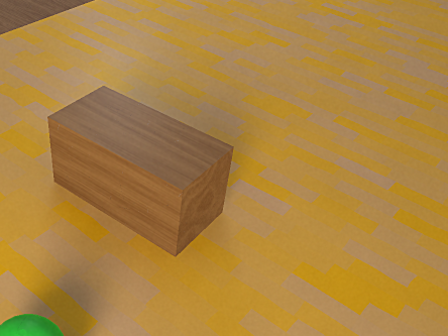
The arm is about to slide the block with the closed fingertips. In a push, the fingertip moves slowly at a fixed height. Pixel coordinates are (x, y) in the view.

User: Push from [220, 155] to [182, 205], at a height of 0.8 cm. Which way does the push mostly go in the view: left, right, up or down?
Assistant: down

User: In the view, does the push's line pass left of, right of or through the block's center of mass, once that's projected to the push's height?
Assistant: Right of it

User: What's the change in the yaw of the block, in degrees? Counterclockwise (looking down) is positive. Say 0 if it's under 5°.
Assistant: -32
